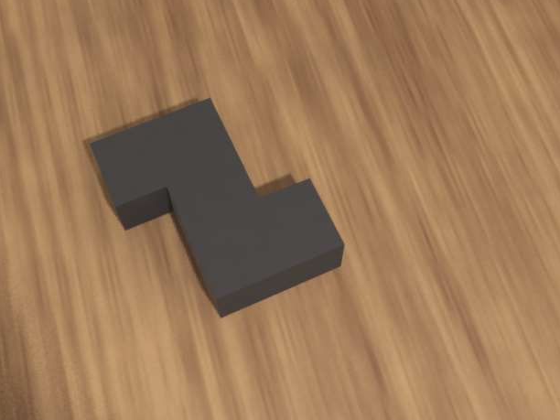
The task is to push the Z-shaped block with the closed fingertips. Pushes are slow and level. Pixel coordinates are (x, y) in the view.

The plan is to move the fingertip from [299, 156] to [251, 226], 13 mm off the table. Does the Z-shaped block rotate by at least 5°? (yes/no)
yes
